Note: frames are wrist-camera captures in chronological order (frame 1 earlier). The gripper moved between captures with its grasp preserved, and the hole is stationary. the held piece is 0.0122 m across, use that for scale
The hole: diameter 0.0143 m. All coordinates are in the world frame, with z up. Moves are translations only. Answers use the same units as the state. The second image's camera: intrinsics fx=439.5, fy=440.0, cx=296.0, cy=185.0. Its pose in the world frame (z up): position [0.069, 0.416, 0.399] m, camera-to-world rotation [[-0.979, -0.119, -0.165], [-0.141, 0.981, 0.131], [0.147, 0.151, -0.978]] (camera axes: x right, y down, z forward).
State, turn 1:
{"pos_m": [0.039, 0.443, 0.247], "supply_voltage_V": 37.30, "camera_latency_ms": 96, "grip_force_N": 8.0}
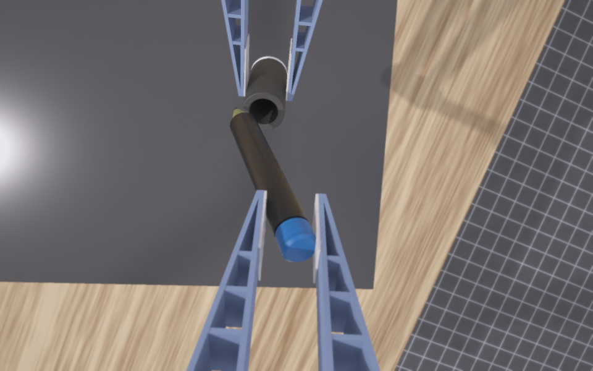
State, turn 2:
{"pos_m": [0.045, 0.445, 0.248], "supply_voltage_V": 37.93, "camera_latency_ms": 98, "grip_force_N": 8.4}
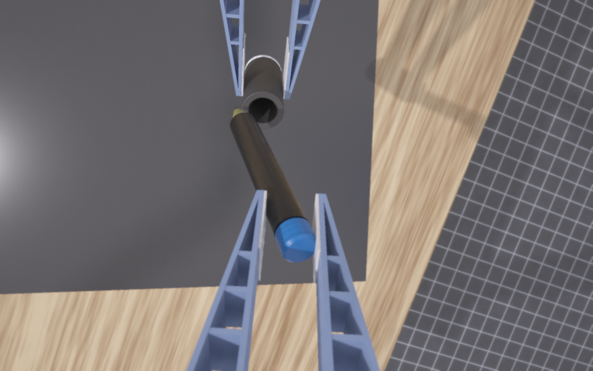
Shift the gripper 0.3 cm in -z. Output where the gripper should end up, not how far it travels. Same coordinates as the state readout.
[0.045, 0.445, 0.245]

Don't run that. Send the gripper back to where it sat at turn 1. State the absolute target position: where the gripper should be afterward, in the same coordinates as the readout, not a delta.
[0.039, 0.443, 0.247]
